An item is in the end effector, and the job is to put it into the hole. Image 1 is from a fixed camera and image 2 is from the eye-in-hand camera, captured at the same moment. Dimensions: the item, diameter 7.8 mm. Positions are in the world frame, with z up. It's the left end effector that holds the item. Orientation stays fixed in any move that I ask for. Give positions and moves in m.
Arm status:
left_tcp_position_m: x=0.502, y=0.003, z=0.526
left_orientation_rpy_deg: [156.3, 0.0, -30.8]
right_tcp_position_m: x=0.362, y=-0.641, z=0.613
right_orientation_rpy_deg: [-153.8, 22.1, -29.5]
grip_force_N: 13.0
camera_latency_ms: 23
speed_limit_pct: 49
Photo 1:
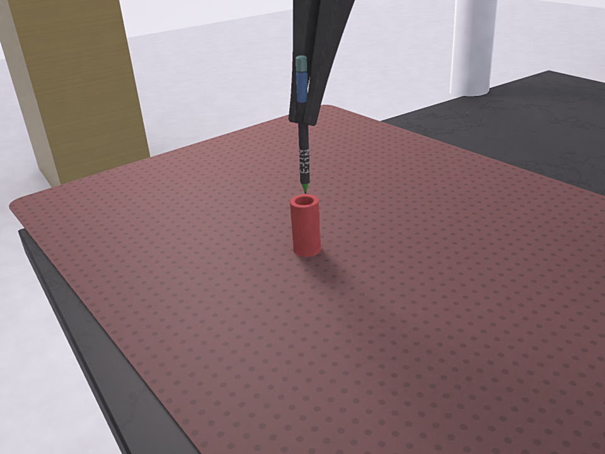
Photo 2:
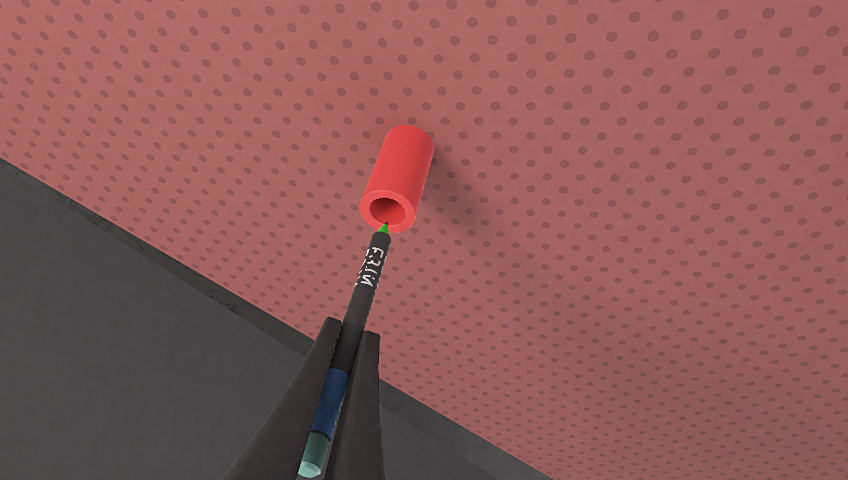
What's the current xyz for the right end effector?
x=0.362, y=-0.641, z=0.613
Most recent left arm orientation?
[156.3, 0.0, -30.8]
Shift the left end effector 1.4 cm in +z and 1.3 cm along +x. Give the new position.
x=0.515, y=0.003, z=0.540
